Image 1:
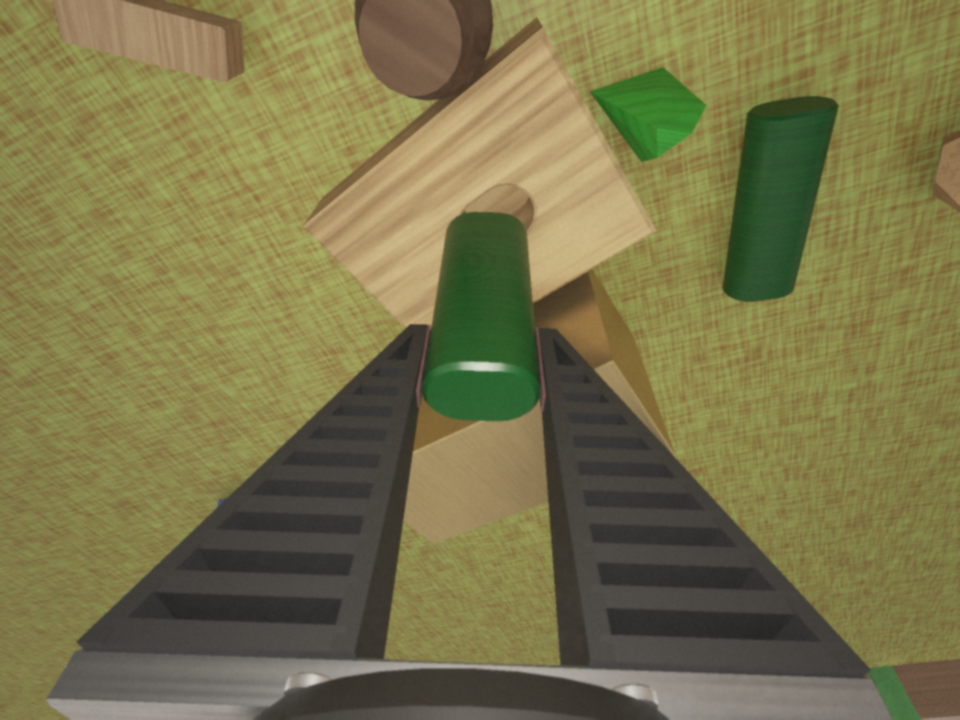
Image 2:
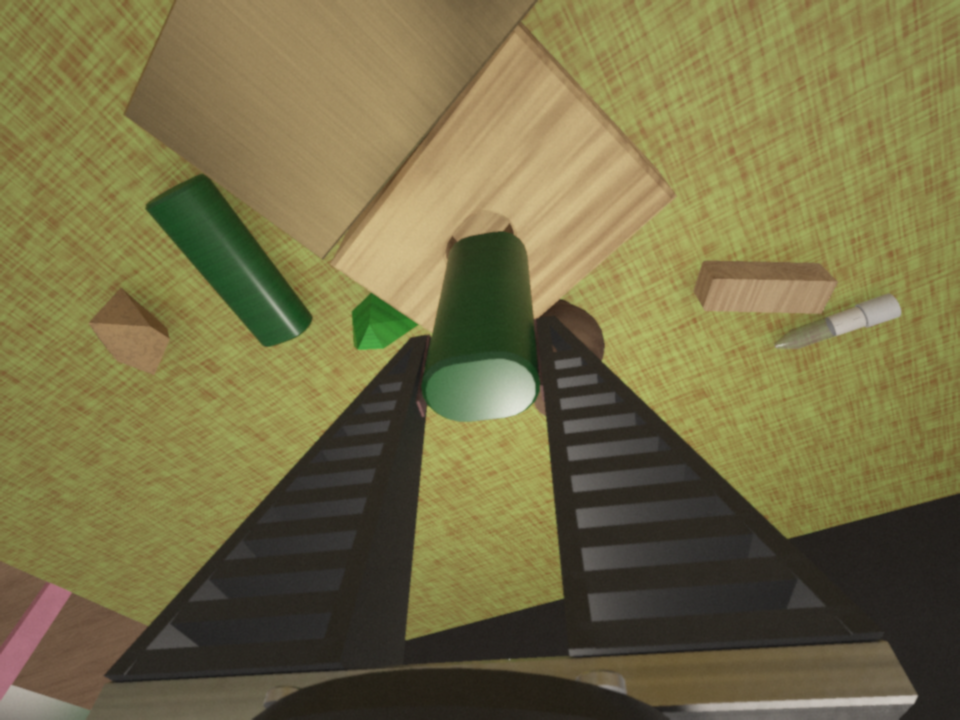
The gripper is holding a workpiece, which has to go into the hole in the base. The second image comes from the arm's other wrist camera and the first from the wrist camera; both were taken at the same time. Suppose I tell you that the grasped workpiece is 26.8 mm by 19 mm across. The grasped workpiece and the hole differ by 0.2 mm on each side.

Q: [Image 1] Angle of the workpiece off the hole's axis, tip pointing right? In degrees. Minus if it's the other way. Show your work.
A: Tip at (486, 237)
50 mm back along its center line: (482, 337)
If it were straight, that would be at (483, 326)
The difference has a component of 0.6 px left
At about 3.98 px/mm, that's 0.6 / 3.98 = 0.2 mm
Its rear end leans asin(0.2 / 50) = 0° that way
Final answer: 0
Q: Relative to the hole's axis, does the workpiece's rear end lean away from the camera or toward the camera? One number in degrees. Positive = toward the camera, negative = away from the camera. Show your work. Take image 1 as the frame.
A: If it were straight, the workpiece would be seen about 26° from end-on
It's seen about 29° from end-on
Its rear end leans 29 - 26 = 3° away from the camera, so its tip points toward the camera
Final answer: -3
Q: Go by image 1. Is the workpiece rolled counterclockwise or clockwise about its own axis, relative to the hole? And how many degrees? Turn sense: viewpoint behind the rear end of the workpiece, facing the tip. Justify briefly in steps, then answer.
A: Across its tip, its midline runs from (449, 236) to (523, 238)
Matched to the hole, that would run from (457, 256) to (517, 217)
So it's rolled about 38° clockwise
Final answer: Clockwise, 38°
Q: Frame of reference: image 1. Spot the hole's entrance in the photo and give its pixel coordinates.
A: (496, 221)
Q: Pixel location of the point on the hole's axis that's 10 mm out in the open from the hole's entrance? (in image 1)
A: (496, 233)
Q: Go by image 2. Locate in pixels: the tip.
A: (487, 258)
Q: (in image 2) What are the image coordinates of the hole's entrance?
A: (479, 246)
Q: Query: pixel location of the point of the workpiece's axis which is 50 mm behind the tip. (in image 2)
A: (483, 340)
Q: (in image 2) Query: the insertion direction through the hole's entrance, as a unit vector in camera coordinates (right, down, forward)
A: [0.02, -0.63, 0.78]
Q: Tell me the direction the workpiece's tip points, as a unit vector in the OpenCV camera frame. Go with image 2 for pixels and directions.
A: [0.04, -0.58, 0.81]
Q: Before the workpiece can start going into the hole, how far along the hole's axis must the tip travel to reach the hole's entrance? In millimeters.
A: 11.3 mm
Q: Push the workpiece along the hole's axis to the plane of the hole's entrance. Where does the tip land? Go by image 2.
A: (488, 243)
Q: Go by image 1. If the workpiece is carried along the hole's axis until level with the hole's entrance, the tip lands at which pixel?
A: (486, 222)
